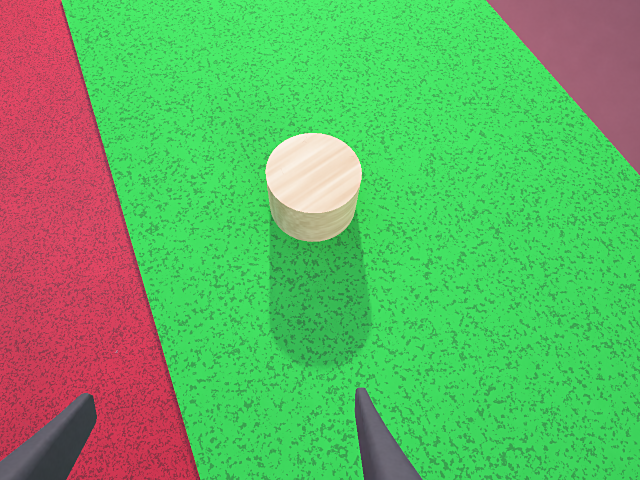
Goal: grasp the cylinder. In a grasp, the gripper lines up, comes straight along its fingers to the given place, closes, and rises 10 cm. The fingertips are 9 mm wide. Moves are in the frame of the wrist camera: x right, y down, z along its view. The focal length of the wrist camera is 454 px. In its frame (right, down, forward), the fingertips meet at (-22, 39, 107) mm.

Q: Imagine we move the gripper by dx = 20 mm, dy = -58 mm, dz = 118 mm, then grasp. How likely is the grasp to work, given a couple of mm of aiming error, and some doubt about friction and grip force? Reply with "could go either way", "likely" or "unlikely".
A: unlikely
